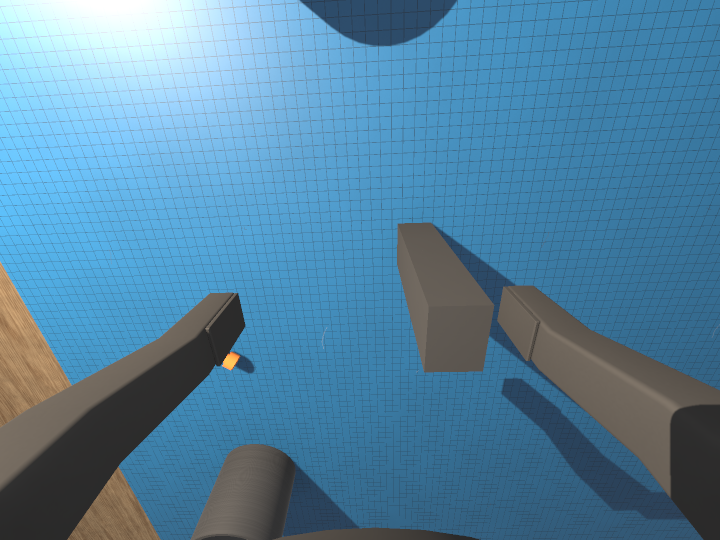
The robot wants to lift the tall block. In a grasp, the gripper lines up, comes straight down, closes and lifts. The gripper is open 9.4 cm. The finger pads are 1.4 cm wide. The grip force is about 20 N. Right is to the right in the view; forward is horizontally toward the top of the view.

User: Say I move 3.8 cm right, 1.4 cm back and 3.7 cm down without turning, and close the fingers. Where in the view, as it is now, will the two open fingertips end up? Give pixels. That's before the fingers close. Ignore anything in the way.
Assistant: (350, 295) and (541, 290)

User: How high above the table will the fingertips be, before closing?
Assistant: 10.4 cm

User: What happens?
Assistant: It's held firmly, and lifts cleanly.

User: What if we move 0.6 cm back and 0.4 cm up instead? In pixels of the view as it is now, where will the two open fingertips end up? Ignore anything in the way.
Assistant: (241, 328) and (501, 323)

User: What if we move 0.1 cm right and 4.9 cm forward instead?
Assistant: (220, 170) and (535, 158)

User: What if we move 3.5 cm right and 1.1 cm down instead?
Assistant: (338, 295) and (576, 290)

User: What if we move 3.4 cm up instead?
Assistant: (194, 377) and (554, 371)
